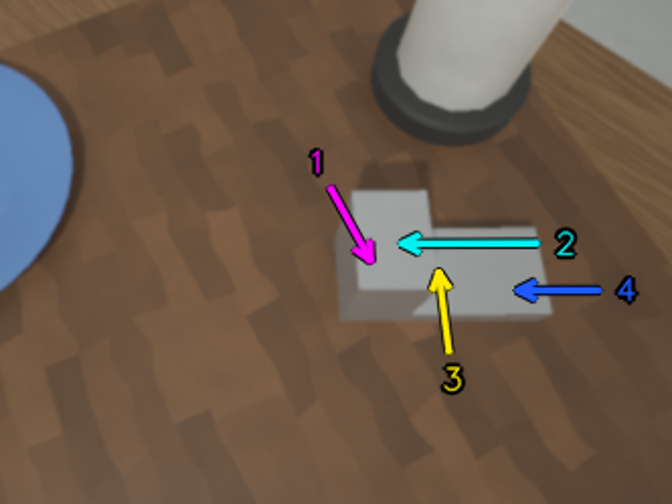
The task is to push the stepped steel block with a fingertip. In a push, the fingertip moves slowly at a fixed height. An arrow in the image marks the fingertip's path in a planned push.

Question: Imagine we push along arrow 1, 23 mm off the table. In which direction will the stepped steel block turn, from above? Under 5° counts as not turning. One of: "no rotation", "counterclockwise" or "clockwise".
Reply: counterclockwise

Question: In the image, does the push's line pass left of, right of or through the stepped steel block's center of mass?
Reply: Left of it

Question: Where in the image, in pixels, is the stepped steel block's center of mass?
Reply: [410, 265]

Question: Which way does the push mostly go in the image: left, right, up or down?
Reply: down

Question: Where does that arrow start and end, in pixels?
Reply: From [330, 188] to [370, 260]
